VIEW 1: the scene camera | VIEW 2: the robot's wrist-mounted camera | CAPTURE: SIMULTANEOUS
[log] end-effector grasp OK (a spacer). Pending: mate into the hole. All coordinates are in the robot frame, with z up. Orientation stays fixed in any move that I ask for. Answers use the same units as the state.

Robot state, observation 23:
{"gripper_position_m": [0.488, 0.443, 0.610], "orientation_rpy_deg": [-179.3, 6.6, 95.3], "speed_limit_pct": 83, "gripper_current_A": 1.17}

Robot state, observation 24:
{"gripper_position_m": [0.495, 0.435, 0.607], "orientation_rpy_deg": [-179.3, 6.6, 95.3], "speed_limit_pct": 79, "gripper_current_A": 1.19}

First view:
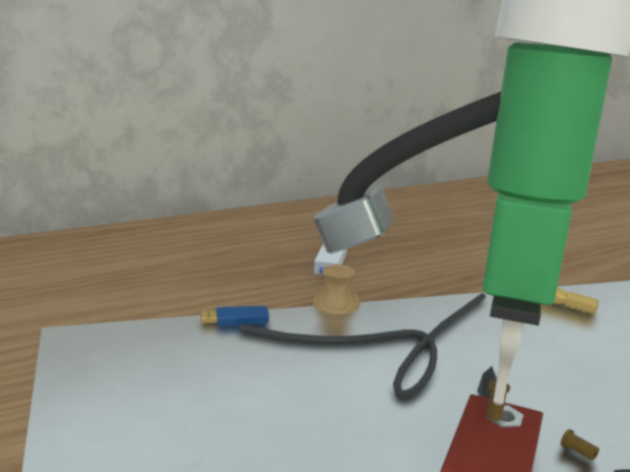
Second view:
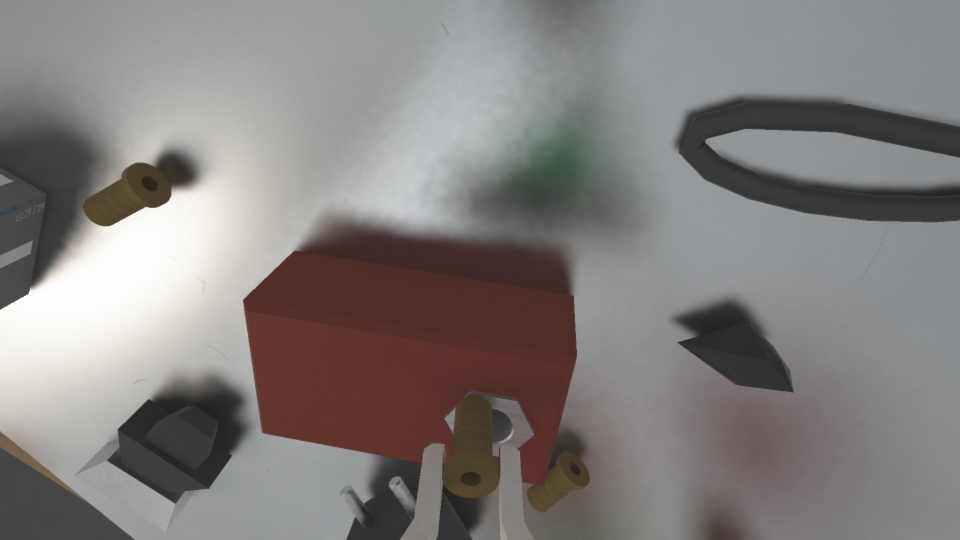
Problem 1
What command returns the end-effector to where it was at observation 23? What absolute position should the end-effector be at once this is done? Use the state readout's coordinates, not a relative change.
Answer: [0.488, 0.443, 0.610]
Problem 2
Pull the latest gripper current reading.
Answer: 1.19 A
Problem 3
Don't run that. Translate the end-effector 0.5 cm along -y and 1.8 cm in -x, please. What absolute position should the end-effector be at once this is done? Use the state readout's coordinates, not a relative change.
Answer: [0.477, 0.430, 0.607]
